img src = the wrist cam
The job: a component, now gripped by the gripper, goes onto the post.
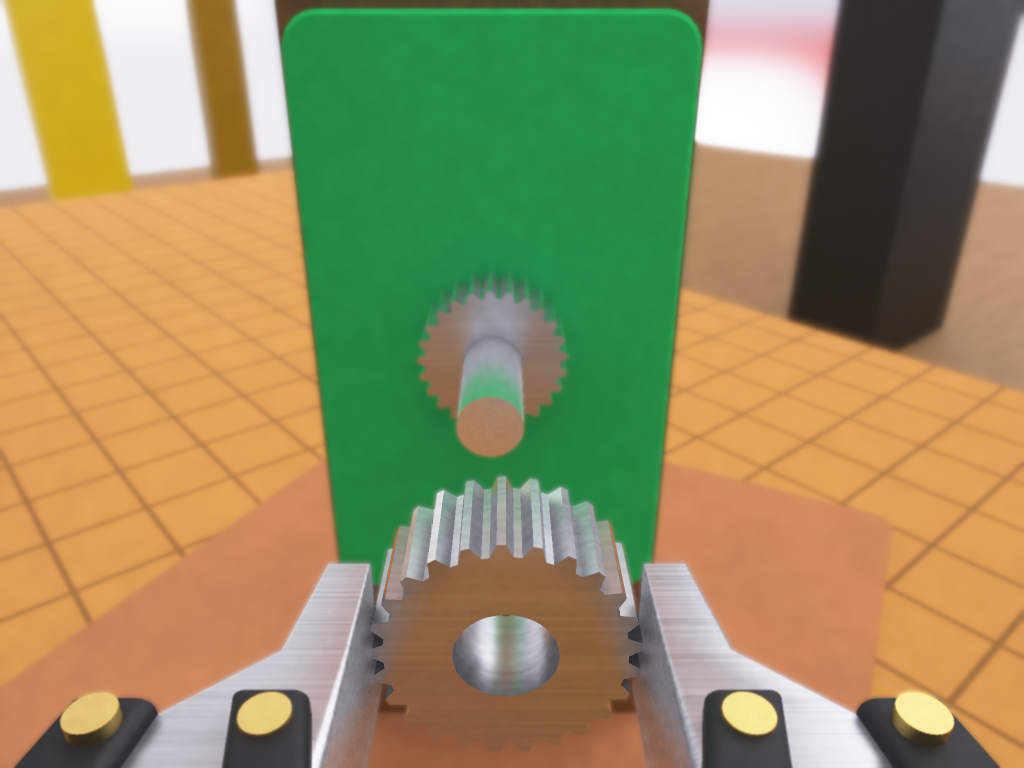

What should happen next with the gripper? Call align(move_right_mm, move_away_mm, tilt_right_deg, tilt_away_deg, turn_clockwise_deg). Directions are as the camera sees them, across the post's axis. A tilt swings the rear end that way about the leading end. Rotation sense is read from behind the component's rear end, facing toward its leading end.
align(-2.9, -0.2, 0, 0, 0)

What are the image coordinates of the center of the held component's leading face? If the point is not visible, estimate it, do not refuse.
(505, 579)

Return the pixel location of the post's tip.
(490, 427)

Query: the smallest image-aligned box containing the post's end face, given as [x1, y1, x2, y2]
[456, 397, 523, 456]

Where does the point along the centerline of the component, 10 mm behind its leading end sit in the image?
(505, 633)

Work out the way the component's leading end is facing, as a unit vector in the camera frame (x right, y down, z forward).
[0.00, -0.43, 0.90]

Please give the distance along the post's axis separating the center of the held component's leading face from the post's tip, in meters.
0.0417 m

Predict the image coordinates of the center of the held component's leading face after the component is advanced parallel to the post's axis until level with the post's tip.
(506, 428)

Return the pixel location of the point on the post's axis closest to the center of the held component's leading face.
(484, 577)
